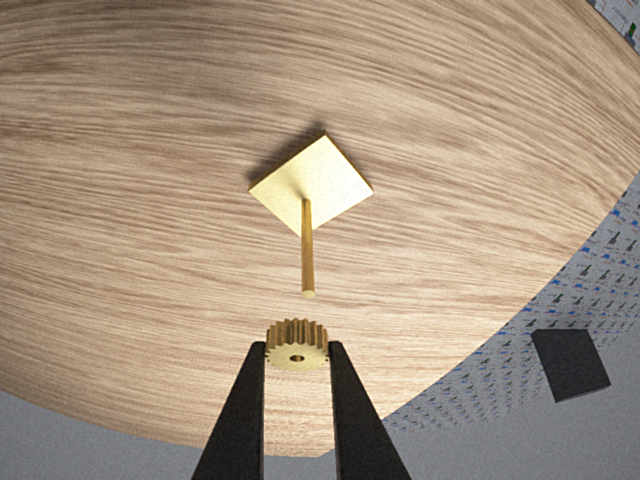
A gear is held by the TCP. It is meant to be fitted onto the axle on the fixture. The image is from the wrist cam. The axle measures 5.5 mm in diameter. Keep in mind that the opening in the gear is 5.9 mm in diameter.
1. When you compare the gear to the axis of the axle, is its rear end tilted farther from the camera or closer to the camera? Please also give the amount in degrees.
2° closer
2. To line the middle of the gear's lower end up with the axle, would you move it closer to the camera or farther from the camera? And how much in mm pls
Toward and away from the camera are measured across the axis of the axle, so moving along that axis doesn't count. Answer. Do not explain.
7.6 mm closer
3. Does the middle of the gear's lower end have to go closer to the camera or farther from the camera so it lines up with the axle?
closer
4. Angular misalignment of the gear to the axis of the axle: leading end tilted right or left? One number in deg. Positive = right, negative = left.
1
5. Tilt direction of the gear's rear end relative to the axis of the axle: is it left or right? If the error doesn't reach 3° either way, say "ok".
ok
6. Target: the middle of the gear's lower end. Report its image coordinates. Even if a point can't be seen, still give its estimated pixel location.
[297, 334]
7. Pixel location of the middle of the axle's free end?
[308, 294]
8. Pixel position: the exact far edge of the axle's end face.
[308, 298]
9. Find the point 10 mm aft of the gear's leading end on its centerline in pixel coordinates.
[297, 356]
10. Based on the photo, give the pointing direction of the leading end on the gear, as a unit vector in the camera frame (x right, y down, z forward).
[-0.03, -0.67, 0.74]
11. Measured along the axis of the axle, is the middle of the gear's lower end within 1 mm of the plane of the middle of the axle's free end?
no
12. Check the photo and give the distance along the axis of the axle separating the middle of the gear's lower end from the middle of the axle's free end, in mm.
14.6
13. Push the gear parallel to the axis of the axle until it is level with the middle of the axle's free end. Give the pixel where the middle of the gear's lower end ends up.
[297, 305]
